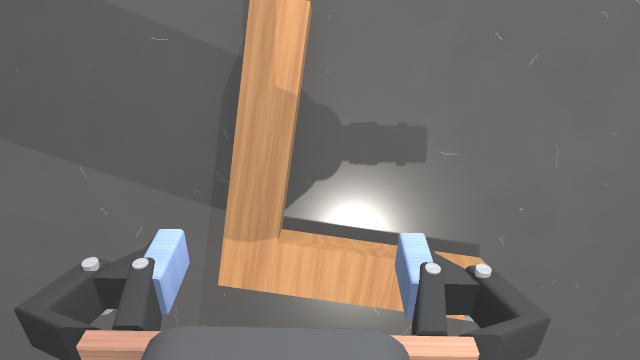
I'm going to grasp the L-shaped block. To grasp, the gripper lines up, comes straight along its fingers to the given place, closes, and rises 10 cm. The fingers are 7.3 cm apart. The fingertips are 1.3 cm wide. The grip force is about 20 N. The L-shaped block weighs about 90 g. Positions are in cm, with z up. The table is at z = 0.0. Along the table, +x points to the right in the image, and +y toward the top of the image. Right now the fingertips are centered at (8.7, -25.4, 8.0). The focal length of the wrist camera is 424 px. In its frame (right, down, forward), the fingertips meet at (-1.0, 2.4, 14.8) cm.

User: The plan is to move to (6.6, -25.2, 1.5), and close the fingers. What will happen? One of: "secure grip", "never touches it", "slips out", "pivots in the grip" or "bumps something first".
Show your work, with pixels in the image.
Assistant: Open fingertips: (186, 198) and (332, 201)
Their height above the table: 1.5 cm
Way in: clear.
The fingers overlap it by 1.1 cm from their tips.
Width at the pads: 2.8 cm
Once gripped, the pads press on it about 5° from head-on.
Weight: about 90 g
Center of mass: (316, 205)
The pads can hold that.
Answer: secure grip

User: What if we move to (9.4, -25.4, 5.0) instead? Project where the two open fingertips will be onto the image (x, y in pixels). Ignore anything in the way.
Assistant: (227, 222) and (401, 225)

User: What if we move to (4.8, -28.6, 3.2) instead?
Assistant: (141, 276) and (294, 279)
